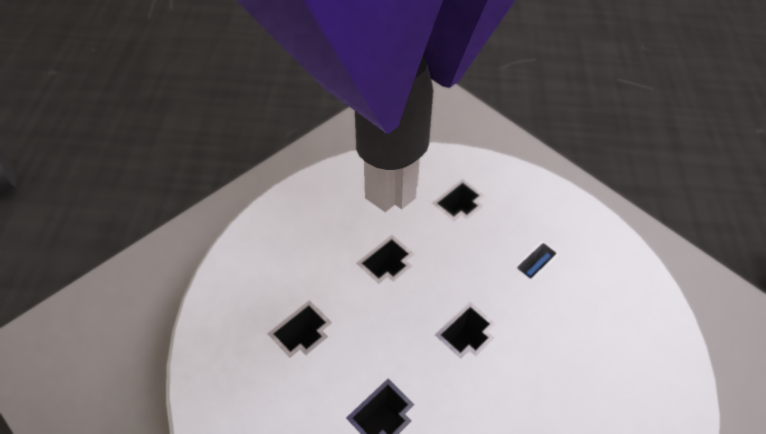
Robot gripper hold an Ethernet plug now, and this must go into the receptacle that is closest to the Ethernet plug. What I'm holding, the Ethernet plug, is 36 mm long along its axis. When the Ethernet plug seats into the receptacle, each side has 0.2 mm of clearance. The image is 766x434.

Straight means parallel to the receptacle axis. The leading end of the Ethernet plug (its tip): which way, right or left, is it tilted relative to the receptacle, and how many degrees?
Right, 3°
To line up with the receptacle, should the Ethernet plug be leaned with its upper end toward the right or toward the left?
Its upper end should be leaned toward the right.
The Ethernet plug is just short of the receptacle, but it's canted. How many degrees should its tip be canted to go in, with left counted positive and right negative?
+3°
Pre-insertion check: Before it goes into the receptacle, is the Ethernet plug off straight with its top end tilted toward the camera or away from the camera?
Its top end is tilted 5° away from the camera.
